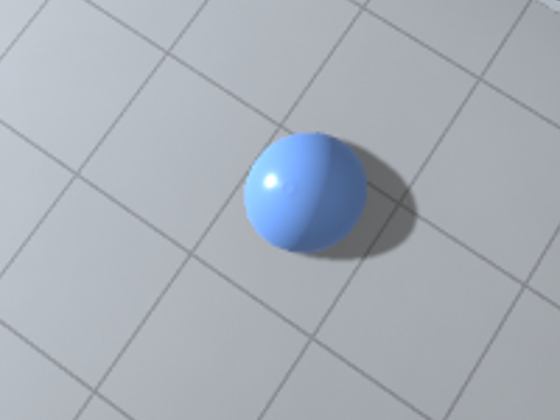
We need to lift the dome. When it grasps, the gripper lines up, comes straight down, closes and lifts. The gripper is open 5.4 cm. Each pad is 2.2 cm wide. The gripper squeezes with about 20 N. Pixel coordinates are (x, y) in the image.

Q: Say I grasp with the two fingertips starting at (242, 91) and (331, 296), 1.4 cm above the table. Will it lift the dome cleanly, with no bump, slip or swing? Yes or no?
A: No
